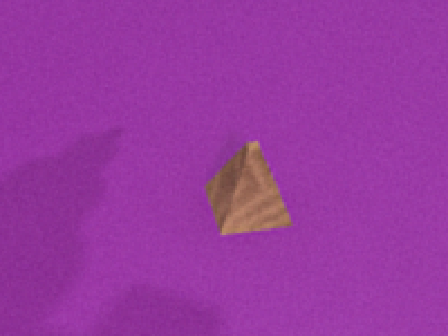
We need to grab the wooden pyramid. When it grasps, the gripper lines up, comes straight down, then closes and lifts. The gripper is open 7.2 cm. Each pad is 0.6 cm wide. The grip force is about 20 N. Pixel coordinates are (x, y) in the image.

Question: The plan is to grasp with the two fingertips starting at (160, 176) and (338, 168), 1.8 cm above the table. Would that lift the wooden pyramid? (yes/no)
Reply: yes
